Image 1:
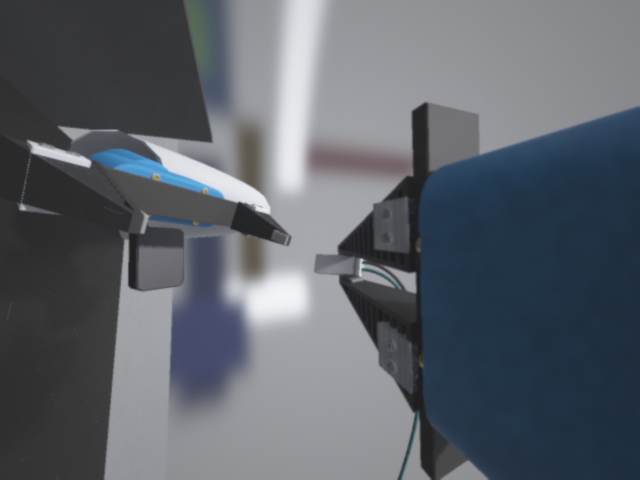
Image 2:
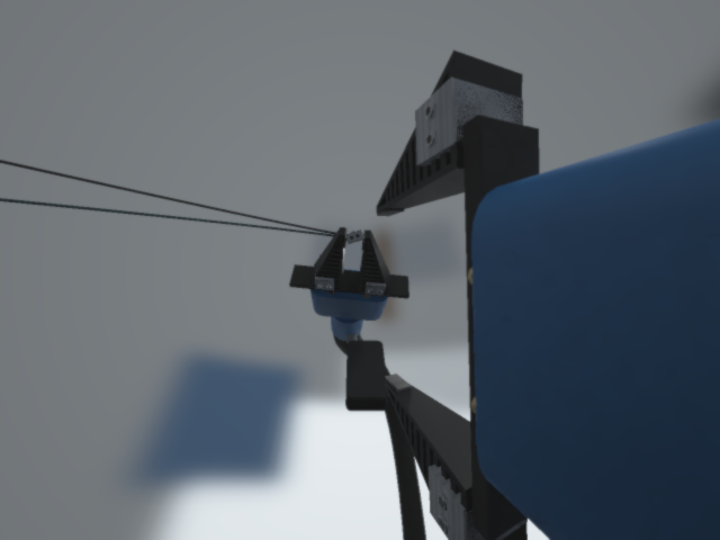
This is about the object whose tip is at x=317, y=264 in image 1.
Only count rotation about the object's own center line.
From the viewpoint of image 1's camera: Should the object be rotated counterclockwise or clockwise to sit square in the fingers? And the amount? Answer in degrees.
counterclockwise, 24 degrees
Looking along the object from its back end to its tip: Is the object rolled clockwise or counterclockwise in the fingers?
clockwise
